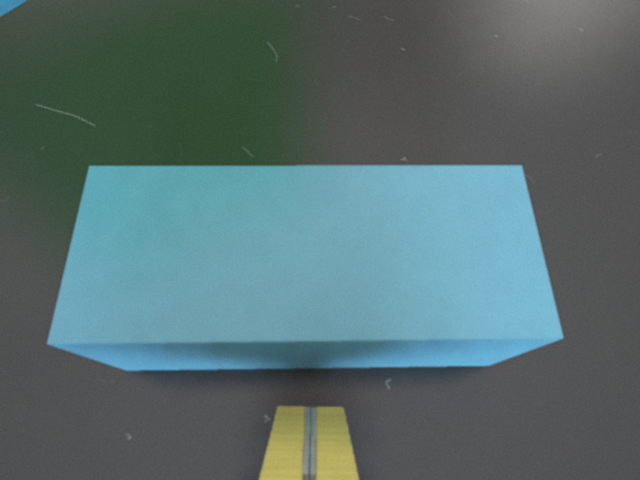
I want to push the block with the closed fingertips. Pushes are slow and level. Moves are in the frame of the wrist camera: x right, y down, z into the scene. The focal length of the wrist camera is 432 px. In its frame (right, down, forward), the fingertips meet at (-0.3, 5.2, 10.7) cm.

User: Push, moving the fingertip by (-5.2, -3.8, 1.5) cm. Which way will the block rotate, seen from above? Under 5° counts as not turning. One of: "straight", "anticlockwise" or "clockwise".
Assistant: clockwise

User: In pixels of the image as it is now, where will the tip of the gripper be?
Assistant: (128, 291)

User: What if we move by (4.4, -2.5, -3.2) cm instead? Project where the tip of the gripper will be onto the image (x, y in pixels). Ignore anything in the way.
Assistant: (557, 397)

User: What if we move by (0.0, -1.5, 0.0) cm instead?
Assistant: (309, 388)
